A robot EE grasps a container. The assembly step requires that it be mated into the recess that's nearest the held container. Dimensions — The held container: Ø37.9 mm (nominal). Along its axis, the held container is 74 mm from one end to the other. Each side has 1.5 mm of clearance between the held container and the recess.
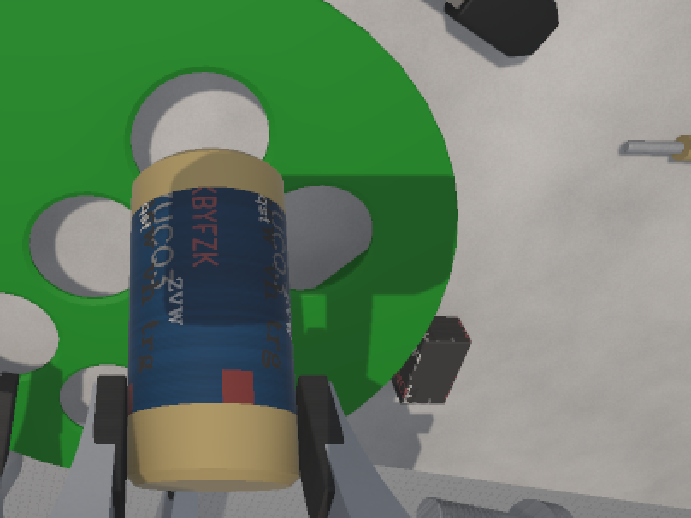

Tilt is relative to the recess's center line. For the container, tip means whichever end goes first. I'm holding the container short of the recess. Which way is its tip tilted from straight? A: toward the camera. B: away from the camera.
A
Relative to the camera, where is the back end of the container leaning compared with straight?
Away from the camera
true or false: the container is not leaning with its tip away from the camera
true
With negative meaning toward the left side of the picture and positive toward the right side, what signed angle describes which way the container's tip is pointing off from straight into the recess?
+6°
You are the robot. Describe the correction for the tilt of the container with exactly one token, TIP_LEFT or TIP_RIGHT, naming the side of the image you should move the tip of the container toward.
TIP_LEFT
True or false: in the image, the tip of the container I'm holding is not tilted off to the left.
True
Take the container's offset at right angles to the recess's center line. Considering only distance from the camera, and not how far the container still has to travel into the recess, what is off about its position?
It is too close to the camera
